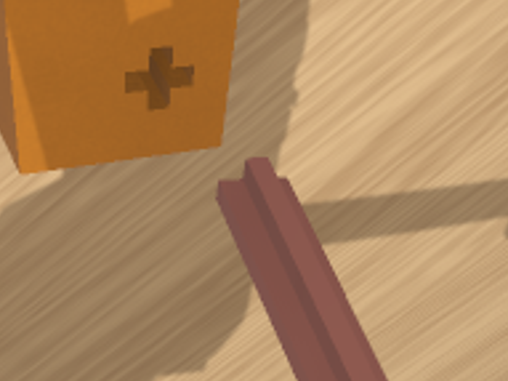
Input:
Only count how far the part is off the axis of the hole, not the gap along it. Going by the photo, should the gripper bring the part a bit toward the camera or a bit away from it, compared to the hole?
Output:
A bit toward the camera, 2.0 mm.
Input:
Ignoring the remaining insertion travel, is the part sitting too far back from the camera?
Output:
Yes.
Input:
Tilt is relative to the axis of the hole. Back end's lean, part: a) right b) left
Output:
b
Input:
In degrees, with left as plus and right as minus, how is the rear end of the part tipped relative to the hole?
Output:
+4°
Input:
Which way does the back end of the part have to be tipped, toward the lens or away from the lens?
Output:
Away from the lens
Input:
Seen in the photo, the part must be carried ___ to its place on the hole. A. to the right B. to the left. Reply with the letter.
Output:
B
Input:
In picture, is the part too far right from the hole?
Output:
Yes
